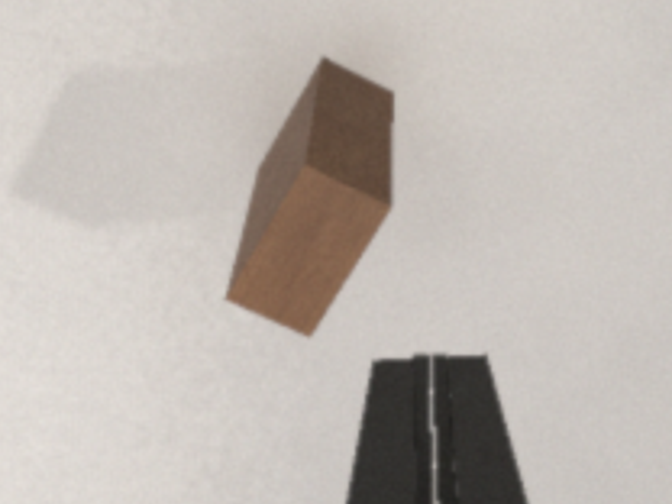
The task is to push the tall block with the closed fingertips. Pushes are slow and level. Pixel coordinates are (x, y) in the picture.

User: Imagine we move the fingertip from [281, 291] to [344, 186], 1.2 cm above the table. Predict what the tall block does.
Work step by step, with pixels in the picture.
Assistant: In the picture, it goes mostly up.
The center of mass is at [317, 186]. Projected to the push's height, it's at [322, 147].
The push's line passes right of the center of mass.
Pushing up, right of the center of mass, turns it counterclockwise.
Answer: It slides, and turns counterclockwise by about 35° (seen from above).
